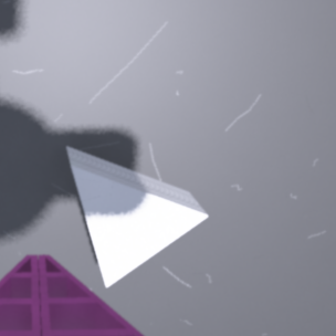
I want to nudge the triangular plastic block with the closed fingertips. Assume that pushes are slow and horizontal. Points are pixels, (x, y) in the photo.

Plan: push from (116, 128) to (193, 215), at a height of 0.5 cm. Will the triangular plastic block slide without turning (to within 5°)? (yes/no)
no
